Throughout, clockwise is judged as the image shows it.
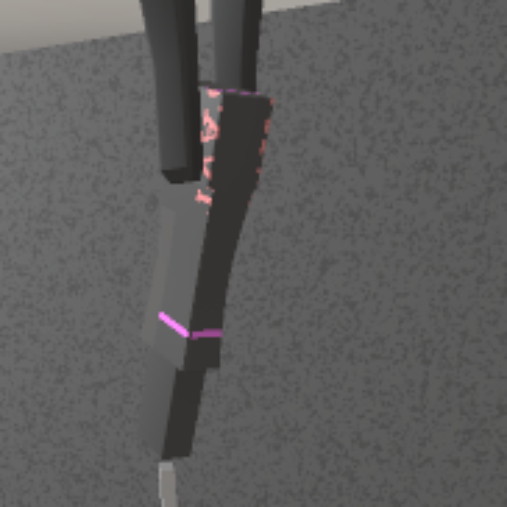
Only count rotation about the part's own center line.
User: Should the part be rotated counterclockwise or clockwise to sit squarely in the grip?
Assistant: counterclockwise
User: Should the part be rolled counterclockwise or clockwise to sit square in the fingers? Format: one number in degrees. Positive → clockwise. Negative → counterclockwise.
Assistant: -23
